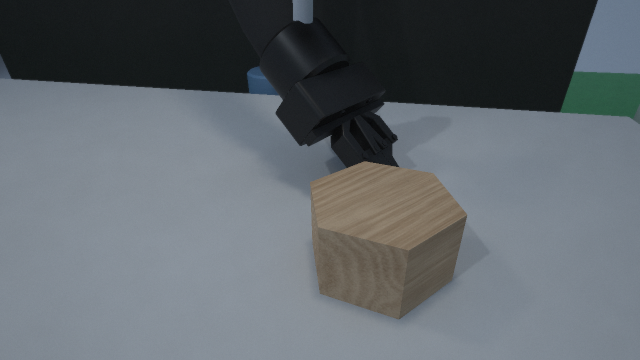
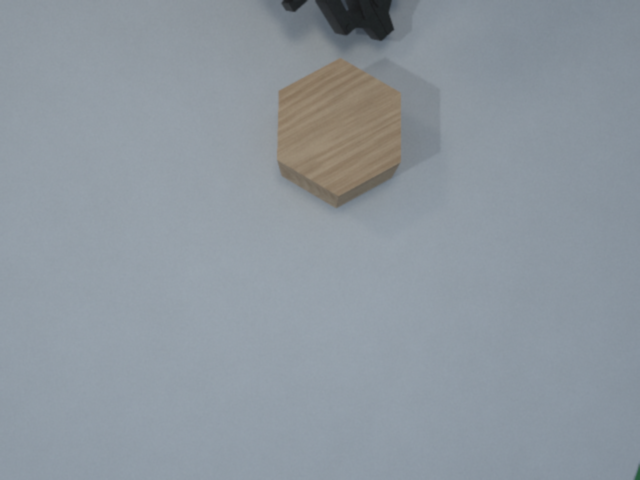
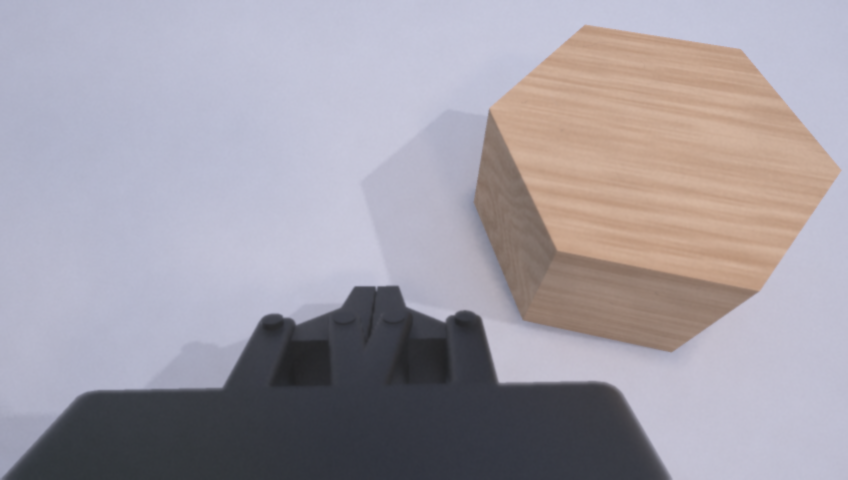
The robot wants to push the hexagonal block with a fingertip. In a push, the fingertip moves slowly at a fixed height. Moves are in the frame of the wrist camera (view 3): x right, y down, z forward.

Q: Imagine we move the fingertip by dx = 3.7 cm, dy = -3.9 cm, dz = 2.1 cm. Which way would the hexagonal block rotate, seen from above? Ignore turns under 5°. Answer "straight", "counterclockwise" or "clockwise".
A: clockwise

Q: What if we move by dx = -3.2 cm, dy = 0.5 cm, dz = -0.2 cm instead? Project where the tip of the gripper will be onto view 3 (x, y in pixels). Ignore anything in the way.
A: (246, 328)

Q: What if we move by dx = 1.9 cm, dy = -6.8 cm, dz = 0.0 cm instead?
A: (452, 40)

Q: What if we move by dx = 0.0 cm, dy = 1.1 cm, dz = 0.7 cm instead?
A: (379, 347)

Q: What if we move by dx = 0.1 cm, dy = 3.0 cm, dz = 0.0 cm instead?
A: (379, 426)
